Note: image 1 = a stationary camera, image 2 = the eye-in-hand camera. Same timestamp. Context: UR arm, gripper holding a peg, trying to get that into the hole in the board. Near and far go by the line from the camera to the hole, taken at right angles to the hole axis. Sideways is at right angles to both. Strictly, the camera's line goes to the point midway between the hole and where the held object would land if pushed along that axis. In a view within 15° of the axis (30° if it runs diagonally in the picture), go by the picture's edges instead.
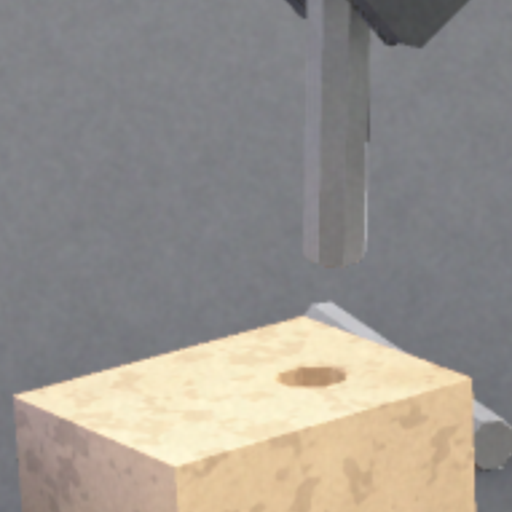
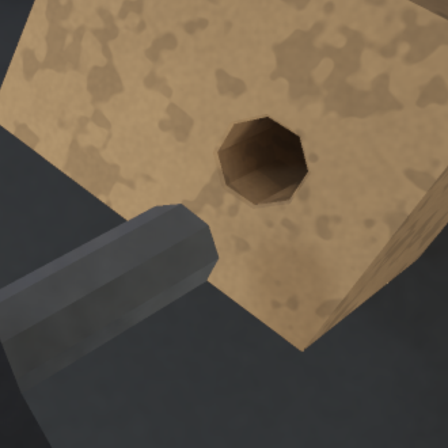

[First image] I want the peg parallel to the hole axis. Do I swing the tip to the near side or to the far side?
Near side
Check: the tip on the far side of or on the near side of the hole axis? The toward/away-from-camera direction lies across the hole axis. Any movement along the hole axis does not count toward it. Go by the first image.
Near side
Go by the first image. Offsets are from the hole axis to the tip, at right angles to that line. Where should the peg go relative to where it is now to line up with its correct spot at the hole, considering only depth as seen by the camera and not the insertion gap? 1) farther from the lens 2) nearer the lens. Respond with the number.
1
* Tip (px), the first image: [334, 253]
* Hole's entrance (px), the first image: [311, 375]
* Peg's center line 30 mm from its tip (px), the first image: [339, 10]
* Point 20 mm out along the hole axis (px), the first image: [304, 209]
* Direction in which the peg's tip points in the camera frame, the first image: [-0.03, 0.84, 0.53]
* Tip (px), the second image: [182, 242]
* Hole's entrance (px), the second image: [259, 162]
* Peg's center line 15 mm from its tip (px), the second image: [55, 314]
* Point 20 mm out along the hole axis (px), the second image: [142, 220]
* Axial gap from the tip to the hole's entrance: 14.9 mm
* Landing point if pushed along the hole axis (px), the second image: [265, 196]
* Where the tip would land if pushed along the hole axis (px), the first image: [339, 376]
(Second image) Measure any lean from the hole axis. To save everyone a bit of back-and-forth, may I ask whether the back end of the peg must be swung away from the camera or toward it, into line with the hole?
Toward
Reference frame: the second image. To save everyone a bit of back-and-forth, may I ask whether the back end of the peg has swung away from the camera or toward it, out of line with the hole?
Away
